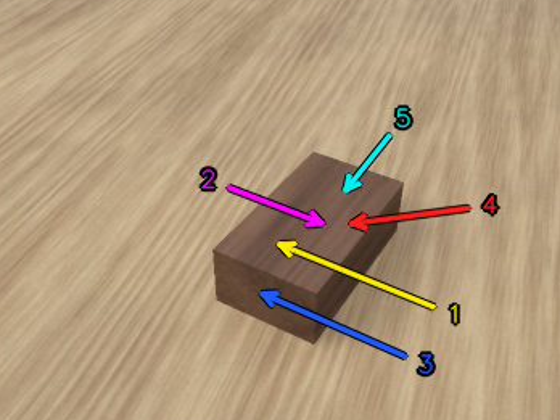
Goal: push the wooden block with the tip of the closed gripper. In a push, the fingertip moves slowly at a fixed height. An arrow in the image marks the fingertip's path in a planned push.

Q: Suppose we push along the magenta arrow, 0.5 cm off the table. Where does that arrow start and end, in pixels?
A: From [229, 188] to [321, 223]

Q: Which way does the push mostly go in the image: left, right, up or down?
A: right

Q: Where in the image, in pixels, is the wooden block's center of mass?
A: [313, 239]

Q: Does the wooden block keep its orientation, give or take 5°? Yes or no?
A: No
